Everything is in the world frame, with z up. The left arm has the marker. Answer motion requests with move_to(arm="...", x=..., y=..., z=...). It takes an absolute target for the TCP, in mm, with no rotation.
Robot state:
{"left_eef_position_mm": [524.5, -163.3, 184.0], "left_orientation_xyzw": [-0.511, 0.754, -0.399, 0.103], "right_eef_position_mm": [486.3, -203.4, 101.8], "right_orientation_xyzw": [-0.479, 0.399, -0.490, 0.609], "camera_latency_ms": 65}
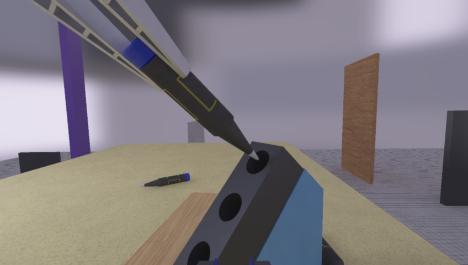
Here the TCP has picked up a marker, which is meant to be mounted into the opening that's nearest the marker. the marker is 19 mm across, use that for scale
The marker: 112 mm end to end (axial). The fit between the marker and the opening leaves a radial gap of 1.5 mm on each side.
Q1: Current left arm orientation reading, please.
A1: [-0.511, 0.754, -0.399, 0.103]
